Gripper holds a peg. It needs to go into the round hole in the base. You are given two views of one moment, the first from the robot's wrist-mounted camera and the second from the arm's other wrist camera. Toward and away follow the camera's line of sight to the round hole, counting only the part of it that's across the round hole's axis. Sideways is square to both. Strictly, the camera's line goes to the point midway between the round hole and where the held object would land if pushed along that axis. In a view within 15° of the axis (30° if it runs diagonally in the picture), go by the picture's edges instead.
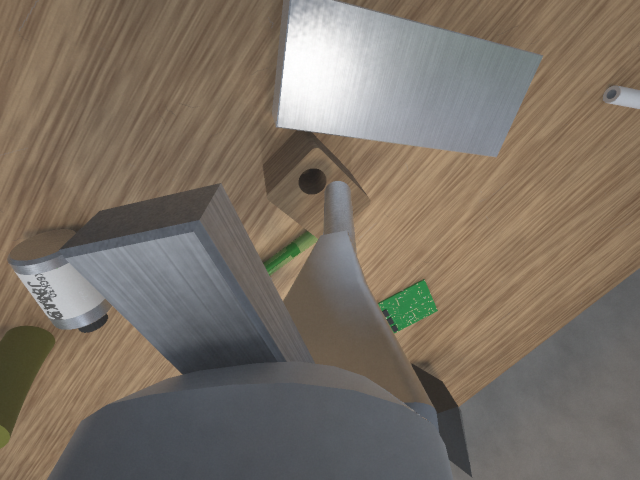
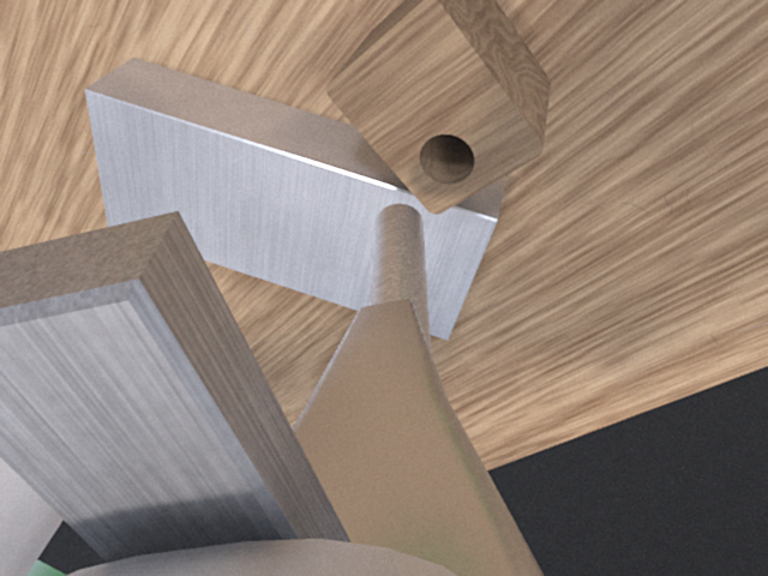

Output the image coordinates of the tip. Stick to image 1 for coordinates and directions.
(337, 192)

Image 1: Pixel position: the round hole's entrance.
(312, 181)

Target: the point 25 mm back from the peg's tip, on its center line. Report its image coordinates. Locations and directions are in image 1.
(338, 223)

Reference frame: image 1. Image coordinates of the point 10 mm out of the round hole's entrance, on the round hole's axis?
(316, 189)

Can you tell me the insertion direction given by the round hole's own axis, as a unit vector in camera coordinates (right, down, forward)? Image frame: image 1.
[-0.23, -0.52, 0.82]

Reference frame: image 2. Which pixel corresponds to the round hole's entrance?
(446, 159)

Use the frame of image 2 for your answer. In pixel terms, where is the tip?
(399, 224)

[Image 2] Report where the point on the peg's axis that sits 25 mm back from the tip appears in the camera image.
(399, 282)

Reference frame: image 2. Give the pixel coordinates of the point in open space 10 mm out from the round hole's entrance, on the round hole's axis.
(440, 177)

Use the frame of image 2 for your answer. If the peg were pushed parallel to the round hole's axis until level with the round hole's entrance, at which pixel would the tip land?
(420, 173)

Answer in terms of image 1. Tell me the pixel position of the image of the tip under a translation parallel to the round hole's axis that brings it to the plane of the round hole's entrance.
(325, 171)

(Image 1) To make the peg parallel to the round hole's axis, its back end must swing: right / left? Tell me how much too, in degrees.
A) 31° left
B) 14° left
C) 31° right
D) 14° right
D

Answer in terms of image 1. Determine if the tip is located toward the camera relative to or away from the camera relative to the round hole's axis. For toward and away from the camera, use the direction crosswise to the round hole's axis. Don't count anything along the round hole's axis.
toward

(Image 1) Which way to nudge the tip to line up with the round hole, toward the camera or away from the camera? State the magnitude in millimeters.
away, 2.0 mm

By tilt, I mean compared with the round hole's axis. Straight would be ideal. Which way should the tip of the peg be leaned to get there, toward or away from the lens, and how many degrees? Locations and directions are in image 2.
Toward the lens, 8°

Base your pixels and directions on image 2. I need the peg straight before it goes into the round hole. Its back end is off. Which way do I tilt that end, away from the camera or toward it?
Away from the camera.
